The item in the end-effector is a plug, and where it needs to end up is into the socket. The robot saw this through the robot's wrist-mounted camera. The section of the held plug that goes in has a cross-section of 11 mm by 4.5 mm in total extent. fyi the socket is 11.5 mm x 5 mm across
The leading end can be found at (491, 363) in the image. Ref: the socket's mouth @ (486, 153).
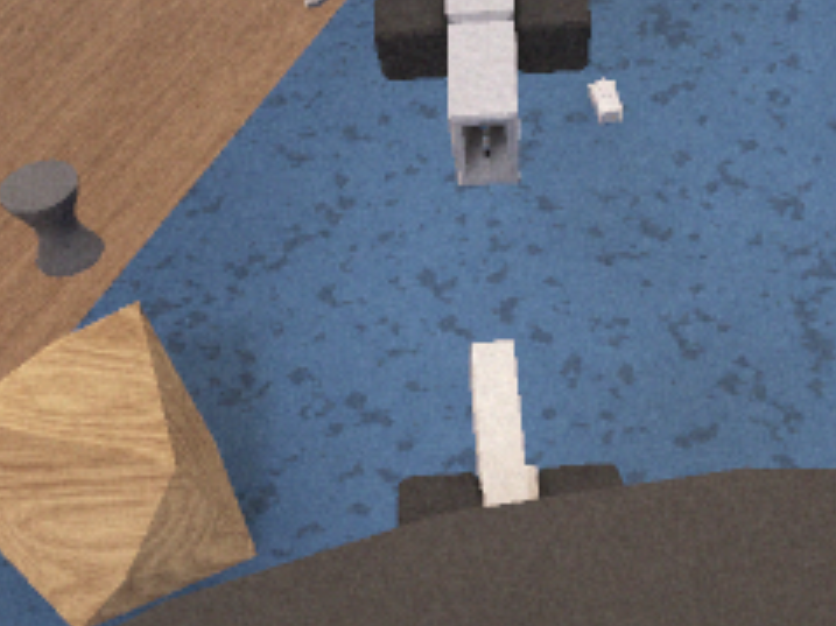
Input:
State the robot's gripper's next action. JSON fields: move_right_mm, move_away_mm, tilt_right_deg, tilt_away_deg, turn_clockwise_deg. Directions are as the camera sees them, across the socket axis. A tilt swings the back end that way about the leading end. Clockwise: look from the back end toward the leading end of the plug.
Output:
{"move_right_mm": 0.0, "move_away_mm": 0.2, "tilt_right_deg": -3, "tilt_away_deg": 3, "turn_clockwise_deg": -4}
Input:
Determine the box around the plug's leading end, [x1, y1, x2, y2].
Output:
[470, 339, 513, 384]
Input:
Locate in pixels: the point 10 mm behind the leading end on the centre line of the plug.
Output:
(498, 446)
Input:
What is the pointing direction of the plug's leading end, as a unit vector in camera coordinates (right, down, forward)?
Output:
[-0.07, -0.95, 0.31]
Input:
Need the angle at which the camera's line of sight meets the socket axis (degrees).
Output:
57°
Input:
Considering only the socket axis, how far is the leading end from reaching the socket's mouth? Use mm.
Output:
26.5 mm
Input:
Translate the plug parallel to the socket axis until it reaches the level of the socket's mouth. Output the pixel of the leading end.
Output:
(486, 152)
